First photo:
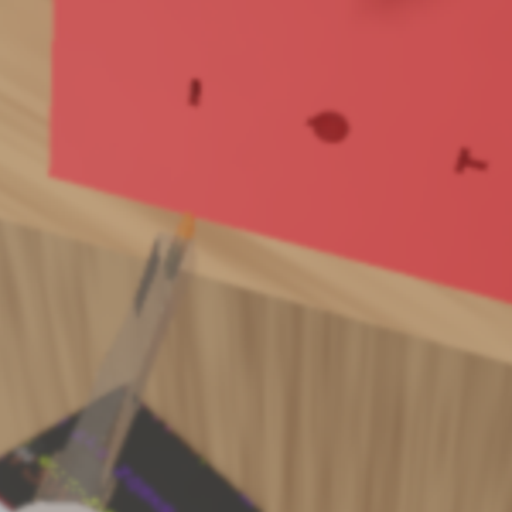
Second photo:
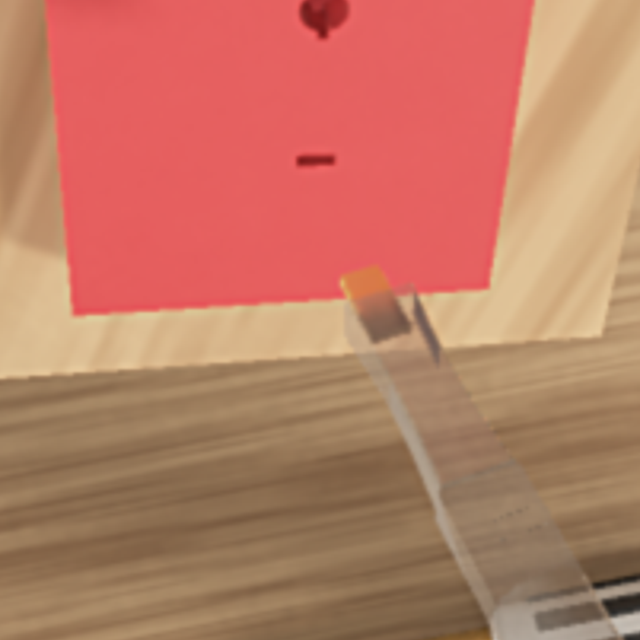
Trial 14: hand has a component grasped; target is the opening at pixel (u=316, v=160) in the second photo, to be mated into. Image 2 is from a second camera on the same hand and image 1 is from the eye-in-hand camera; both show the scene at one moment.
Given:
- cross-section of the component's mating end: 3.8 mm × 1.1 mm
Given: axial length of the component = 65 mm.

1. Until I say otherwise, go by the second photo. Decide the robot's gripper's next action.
Tilt the component's back end 13 degrees left and 3 degrees towards the camera, pivoting on its tip. Twist it 4 degrees clockwise, as seen from its back end. Move the component 2 mm left and 7 mm away from the camera. Then push it straight in.
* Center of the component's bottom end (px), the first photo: (190, 221)
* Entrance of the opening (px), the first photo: (194, 92)
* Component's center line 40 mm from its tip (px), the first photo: (74, 494)
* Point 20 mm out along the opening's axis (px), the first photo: (145, 181)
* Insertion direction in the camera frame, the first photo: [0.38, -0.75, 0.55]
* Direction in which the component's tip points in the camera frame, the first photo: [0.37, -0.86, 0.35]
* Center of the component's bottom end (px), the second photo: (358, 273)
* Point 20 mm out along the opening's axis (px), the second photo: (342, 297)
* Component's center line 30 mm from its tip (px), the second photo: (500, 533)
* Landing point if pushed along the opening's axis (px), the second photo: (324, 104)
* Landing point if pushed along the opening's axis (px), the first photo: (247, 109)
